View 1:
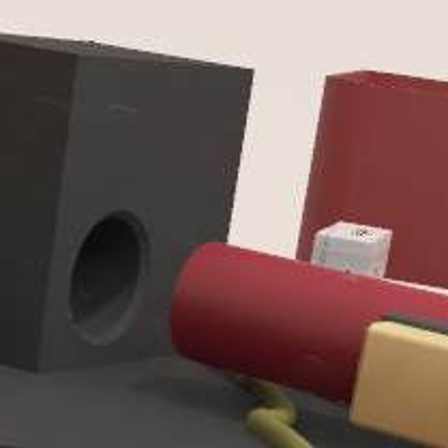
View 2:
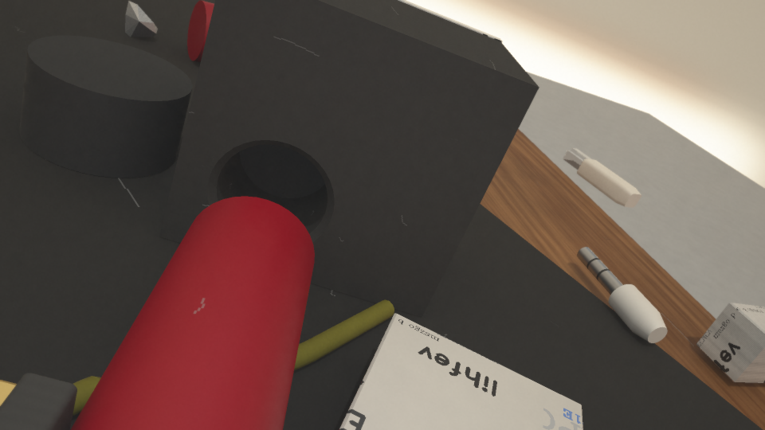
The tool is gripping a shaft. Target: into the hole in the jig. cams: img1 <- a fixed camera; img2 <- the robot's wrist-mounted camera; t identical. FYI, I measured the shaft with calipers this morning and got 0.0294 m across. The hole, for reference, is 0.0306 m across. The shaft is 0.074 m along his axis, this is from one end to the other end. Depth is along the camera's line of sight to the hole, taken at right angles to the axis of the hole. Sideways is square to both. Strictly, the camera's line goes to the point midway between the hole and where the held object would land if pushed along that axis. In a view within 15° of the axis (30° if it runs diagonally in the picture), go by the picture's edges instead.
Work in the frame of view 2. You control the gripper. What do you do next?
It's lined up and straight, so slide it straight in.
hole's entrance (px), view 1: (111, 278)
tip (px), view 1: (203, 301)
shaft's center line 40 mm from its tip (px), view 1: (346, 337)
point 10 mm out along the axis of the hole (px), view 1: (143, 286)
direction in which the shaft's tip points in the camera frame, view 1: [-0.80, -0.28, 0.52]
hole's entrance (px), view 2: (271, 199)
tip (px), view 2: (251, 253)
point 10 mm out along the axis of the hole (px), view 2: (264, 216)
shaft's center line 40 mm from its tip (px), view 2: (205, 375)
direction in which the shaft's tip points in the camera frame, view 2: [-0.01, -0.47, 0.88]
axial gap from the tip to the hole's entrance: 28.0 mm
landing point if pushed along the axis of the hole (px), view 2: (271, 199)
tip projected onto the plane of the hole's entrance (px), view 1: (111, 278)
